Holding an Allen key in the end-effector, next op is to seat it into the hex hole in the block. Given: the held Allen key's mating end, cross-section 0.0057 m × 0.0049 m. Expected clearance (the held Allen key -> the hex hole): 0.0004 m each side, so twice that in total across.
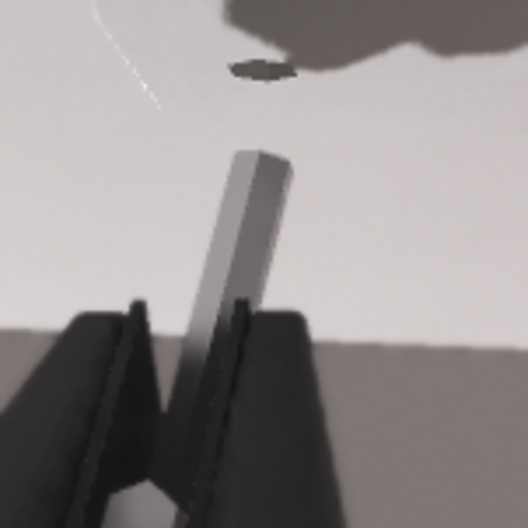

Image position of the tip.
(265, 159)

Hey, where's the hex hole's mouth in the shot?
(262, 70)

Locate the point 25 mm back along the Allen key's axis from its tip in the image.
(187, 460)

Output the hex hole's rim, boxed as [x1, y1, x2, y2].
[228, 59, 296, 81]

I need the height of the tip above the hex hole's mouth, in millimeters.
7.8 mm

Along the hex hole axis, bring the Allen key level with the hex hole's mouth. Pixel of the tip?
(270, 72)

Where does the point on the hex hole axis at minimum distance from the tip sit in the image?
(257, 157)

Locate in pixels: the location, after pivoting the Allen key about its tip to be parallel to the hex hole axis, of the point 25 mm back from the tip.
(245, 468)

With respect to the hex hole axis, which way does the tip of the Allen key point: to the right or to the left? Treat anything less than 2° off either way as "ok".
Right

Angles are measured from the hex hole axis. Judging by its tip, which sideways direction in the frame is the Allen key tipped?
Right

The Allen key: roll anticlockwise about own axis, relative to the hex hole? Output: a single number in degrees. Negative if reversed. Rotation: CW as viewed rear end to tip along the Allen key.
0

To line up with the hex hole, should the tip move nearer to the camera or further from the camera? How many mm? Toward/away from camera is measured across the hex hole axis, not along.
Nearer, 0.5 mm

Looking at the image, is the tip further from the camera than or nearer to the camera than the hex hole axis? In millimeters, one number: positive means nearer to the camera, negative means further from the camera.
-0.5
